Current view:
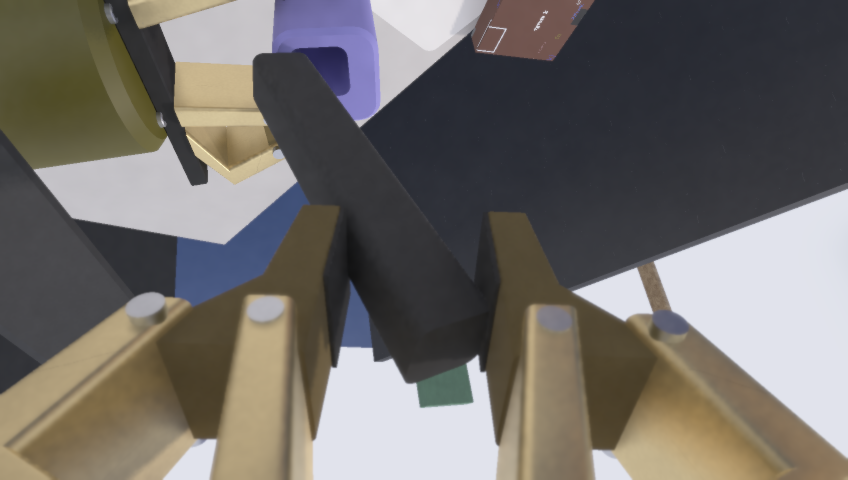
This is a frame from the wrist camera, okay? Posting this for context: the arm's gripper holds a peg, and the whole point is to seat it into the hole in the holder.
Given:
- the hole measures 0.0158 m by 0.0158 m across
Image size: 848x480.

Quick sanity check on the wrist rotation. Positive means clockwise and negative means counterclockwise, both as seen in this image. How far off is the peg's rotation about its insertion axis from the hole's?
12°
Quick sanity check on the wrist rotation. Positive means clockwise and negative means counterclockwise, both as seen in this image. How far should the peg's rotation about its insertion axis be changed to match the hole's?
-12°
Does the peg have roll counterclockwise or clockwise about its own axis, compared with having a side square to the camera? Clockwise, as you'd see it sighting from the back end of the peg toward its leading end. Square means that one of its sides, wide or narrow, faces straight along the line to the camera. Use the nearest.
clockwise
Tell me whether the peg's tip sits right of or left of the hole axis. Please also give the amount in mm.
left, 11 mm
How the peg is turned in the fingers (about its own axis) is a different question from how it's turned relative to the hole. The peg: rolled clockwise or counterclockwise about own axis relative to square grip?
clockwise
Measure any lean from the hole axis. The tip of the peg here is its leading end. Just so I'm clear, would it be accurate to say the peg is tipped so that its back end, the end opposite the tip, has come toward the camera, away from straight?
Yes
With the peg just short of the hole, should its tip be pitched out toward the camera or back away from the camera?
Out toward the camera
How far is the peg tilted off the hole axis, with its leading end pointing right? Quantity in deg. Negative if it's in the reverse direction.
-18
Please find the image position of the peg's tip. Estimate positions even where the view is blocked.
x=281, y=79
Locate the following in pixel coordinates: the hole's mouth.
x=320, y=73
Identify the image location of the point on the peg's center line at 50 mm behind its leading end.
x=350, y=190
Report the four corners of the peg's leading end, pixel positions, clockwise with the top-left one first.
x=251, y=53, x=309, y=52, x=307, y=103, x=253, y=106
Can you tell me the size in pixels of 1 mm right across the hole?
3.6
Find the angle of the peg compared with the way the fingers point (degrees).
31°
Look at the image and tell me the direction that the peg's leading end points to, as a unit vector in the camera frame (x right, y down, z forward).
[-0.47, -0.66, 0.58]
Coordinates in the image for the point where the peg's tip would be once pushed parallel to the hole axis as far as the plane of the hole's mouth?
x=281, y=73
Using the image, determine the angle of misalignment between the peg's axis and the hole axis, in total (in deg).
20°
